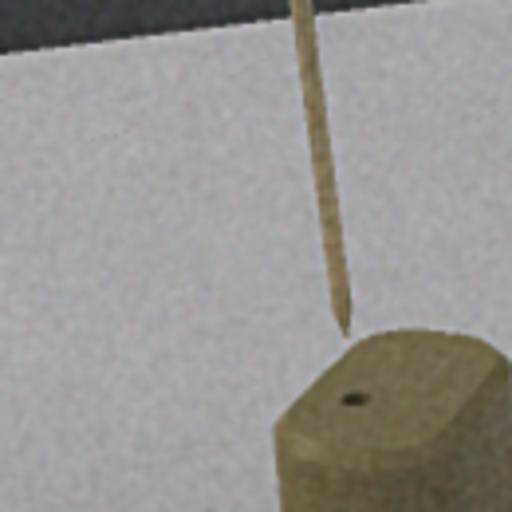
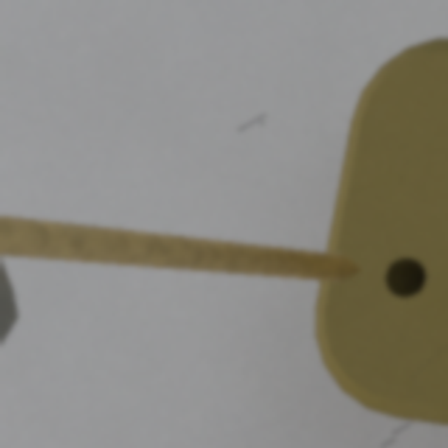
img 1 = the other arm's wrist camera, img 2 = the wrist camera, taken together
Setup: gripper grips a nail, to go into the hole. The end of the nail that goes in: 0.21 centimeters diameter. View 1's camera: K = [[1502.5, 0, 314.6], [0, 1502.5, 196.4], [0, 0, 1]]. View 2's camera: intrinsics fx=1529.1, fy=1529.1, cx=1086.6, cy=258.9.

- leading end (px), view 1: [346, 337]
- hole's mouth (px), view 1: [355, 399]
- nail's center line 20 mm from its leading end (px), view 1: [321, 158]
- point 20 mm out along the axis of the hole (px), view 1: [343, 221]
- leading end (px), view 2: [358, 269]
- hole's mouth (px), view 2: [405, 277]
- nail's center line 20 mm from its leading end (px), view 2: [200, 254]
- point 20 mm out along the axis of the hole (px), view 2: [281, 253]
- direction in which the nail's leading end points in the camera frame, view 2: [0.03, 0.06, 1.00]
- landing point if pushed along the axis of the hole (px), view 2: [398, 277]
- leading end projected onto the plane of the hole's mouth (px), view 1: [350, 398]
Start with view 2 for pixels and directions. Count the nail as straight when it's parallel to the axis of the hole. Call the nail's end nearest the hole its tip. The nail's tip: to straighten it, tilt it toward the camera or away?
Away, by 2°.
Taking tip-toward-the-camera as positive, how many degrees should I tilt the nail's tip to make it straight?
-2 degrees
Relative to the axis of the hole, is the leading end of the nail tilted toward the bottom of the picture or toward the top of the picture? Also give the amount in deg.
up, 3 degrees
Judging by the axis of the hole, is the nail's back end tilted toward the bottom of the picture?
yes
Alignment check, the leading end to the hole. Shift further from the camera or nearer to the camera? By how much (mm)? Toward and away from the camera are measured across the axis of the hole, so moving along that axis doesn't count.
nearer, 1 mm
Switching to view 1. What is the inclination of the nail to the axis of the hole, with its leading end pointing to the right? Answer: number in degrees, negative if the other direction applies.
3
